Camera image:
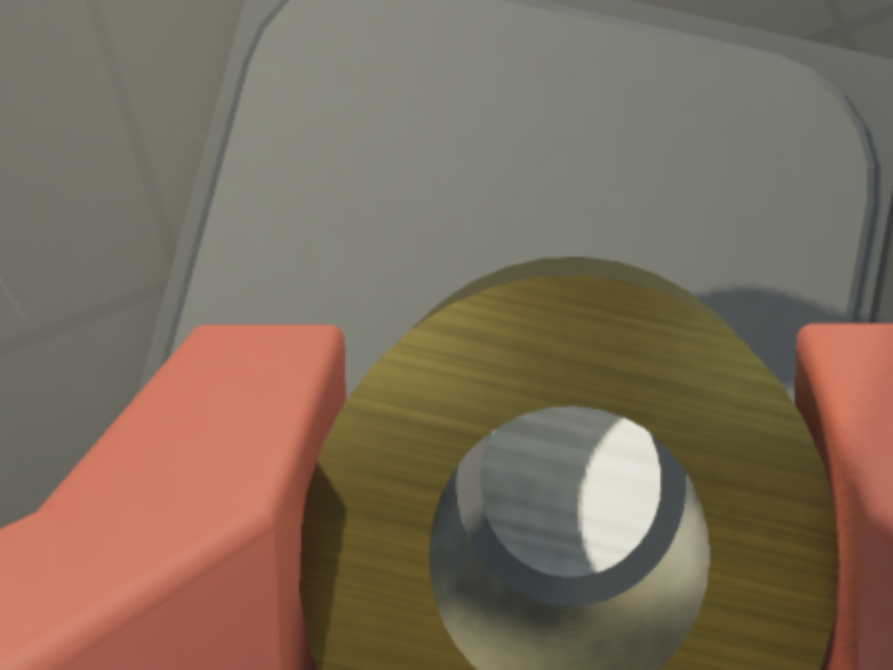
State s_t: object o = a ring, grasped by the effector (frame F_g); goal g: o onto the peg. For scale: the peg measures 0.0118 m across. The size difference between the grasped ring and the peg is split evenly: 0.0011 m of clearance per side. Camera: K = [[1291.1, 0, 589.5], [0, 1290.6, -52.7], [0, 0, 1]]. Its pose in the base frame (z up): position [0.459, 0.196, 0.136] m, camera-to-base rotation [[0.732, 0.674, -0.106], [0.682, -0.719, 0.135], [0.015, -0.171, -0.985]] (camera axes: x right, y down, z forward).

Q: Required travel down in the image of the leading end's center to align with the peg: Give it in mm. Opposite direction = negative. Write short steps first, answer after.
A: Leading end at (571, 483), peg at (570, 480)
Gap along the axis ≈ 6.7 mm
Pushed straight on, it lands at (571, 458)
Its miss has a component of 21.9 px up in the image
Scale that way ≈ 16.13 px/mm
Offset = 21.9 / 16.13 = 1.4 mm
Answer: 1.4
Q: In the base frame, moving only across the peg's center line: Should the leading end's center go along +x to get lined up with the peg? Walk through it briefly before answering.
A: Move right ≈ 0.0 mm, along [0.73, 0.68, 0.00]
Move down in the image ≈ 1.4 mm, along [0.68, -0.73, 0.00]
x: 0.0 × 0.73 + 1.4 × 0.68 = 1.0 mm
Answer: yes
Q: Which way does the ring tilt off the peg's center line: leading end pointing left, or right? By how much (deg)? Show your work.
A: Leading end at (571, 483)
10 mm back along its center line: (569, 528)
If it were straight, that would be at (571, 528)
The difference has a component of 1.7 px left
At about 18.97 px/mm, that's 1.7 / 18.97 = 0.1 mm
Its back end leans asin(0.1 / 10) = 1° that way, so its leading end points right
Answer: right, 1°
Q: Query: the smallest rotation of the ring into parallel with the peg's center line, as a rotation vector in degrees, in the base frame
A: [0, 0, 0]
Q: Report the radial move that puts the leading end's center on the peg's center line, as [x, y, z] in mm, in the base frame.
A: [0.9, -1.0, 0.0]
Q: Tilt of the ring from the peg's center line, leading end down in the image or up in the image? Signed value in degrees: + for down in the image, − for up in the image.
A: 0
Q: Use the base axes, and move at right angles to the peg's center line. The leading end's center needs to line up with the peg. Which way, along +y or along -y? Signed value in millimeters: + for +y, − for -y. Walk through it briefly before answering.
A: Move right ≈ 0.0 mm, along [0.73, 0.68, 0.00]
Move down in the image ≈ 1.4 mm, along [0.68, -0.73, 0.00]
y: 0.0 × 0.68 + 1.4 × -0.73 = -1.0 mm
Answer: -1.0
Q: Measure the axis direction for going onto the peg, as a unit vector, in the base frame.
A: [0.00, 0.00, -1.00]
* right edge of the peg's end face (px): (660, 480)
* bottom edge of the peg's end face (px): (570, 576)
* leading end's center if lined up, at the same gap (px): (570, 506)
